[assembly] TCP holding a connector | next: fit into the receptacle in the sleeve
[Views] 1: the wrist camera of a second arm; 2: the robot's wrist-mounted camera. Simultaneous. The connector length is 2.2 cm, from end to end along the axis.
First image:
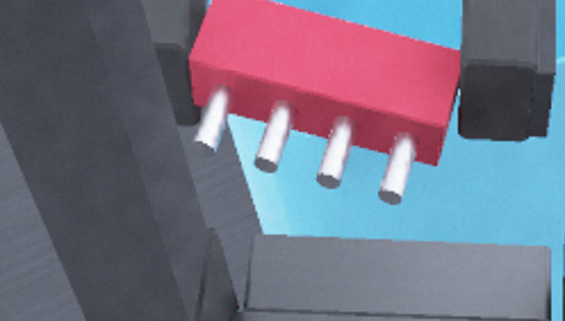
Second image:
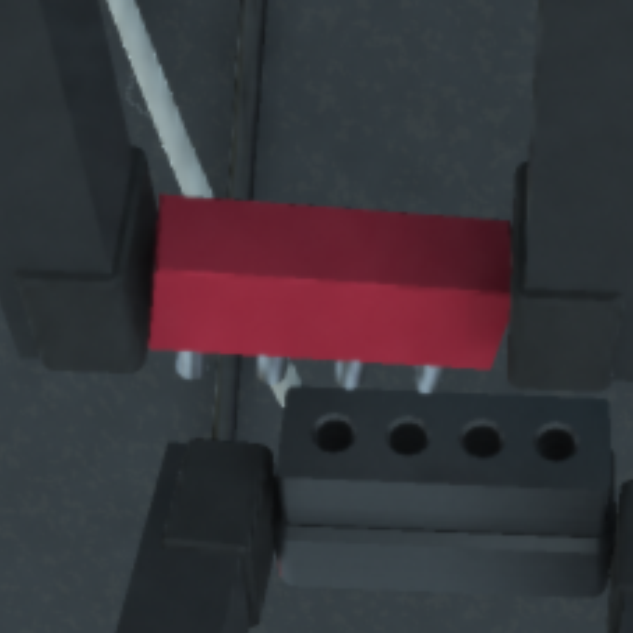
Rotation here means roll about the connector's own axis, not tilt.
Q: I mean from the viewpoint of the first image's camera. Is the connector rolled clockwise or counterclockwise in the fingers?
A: clockwise

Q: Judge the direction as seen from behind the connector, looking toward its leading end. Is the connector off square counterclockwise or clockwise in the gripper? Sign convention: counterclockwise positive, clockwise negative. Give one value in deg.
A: +5.5

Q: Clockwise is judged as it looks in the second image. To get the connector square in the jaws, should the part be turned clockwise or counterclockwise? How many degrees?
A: 5.5° clockwise
